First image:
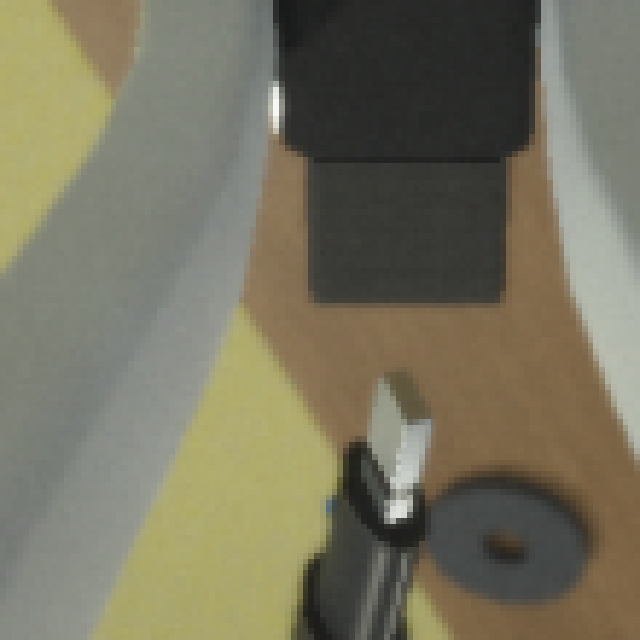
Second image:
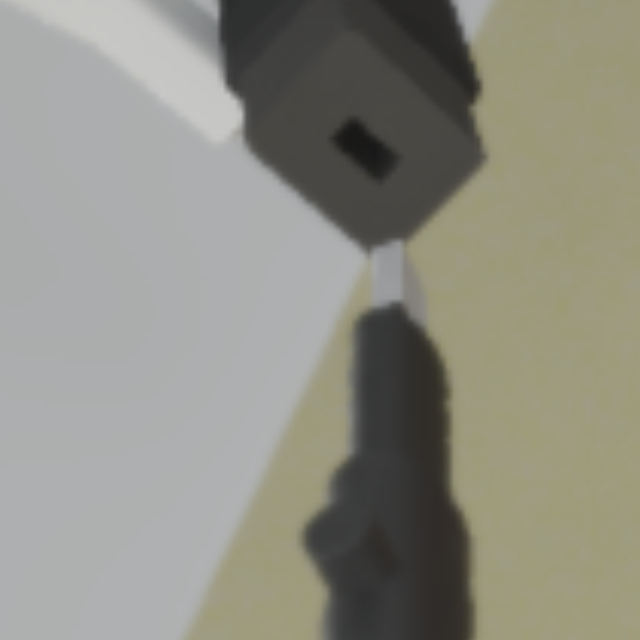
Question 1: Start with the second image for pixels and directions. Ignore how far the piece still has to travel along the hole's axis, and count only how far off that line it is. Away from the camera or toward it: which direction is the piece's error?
Away from the camera.
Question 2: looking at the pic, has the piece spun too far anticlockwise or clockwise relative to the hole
clockwise
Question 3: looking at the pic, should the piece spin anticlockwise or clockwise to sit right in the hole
anticlockwise
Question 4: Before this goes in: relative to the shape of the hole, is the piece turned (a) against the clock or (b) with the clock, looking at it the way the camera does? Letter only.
b
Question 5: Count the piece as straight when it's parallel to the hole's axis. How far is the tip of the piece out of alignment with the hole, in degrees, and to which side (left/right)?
7 degrees, right
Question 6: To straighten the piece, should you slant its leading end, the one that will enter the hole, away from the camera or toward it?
away
